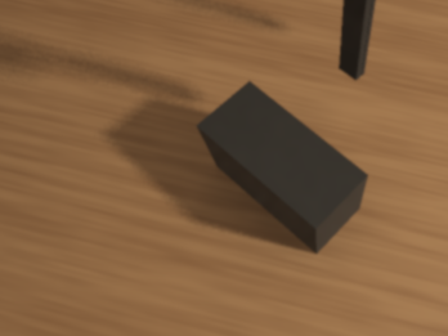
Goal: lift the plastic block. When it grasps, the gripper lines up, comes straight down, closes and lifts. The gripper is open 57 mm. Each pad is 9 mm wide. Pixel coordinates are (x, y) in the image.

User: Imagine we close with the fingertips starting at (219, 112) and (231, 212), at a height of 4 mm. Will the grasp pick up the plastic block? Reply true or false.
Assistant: false
